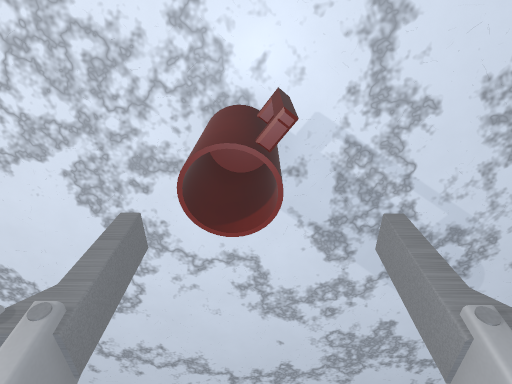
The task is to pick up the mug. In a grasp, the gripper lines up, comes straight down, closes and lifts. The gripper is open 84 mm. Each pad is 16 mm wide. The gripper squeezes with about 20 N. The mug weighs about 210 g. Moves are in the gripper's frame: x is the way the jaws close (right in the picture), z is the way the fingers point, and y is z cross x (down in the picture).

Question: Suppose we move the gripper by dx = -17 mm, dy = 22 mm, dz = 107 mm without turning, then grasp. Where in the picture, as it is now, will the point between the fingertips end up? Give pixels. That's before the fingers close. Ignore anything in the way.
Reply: [237, 167]

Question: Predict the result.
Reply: It's held firmly, and lifts cleanly.
